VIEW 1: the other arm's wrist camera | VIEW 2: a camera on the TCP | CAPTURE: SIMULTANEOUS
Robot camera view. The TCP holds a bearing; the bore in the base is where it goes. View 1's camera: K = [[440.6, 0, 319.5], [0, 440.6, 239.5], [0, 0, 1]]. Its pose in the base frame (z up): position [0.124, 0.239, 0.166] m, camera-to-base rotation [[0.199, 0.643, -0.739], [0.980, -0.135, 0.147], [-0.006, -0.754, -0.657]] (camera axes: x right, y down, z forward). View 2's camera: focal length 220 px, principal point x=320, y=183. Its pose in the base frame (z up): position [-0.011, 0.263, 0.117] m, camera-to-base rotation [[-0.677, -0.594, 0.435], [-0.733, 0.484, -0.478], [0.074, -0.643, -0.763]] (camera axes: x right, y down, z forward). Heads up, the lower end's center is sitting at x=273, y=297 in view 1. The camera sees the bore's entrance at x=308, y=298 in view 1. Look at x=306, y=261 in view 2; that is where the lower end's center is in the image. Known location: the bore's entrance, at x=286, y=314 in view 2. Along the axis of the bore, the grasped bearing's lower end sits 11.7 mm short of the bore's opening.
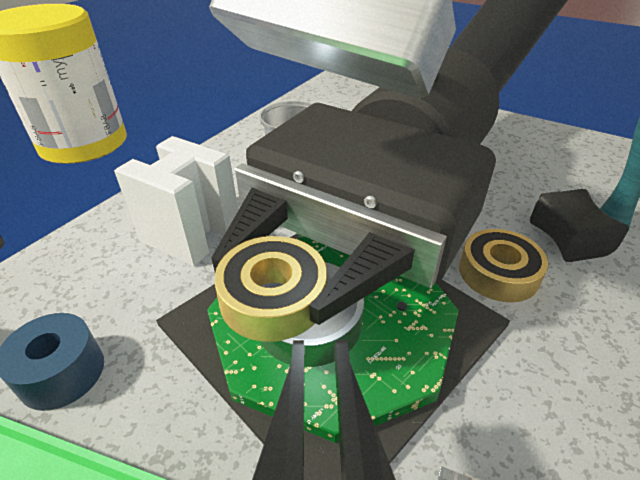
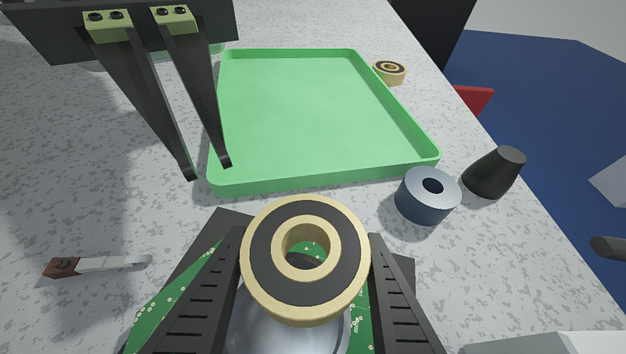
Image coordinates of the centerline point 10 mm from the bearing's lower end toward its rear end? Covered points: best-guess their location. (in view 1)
x=271, y=279
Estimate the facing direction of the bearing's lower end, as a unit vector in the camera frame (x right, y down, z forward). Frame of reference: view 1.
[-0.02, 0.75, 0.66]
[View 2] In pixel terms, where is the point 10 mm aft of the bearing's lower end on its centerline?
x=306, y=249
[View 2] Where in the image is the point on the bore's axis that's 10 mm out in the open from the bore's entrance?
x=285, y=308
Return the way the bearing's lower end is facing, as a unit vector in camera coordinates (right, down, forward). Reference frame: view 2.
[-0.05, 0.64, 0.77]
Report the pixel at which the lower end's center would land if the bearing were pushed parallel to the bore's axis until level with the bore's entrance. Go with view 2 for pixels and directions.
x=305, y=272
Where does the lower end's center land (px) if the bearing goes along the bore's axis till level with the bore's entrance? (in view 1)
x=275, y=317
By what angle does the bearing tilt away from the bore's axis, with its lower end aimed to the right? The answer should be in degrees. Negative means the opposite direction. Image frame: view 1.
-1
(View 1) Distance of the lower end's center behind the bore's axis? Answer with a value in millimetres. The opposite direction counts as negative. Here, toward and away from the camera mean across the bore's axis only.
-8
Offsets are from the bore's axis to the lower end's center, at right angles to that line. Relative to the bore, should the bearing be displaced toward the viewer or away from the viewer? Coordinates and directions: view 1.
Away from the viewer
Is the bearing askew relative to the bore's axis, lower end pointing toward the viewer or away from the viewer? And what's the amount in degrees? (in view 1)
away, 1°
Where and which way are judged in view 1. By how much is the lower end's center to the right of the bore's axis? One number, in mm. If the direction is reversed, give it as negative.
-14
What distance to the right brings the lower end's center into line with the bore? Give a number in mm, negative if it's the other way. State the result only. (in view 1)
14
